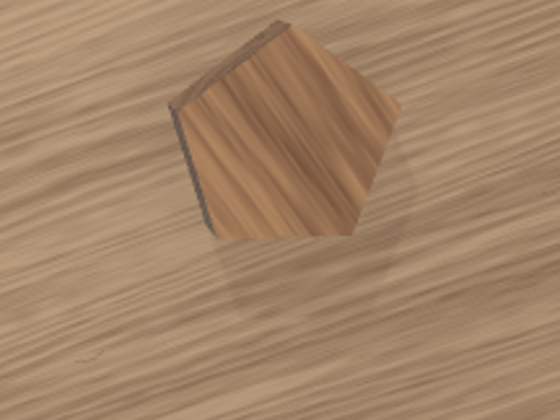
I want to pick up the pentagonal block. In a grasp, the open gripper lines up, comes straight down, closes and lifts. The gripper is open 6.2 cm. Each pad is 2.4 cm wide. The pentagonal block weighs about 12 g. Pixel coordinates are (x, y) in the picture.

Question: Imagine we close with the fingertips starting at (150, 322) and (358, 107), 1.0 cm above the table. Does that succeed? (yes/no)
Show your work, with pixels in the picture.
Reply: Way in: a finger hits the pentagonal block at (390, 134).
Answer: no
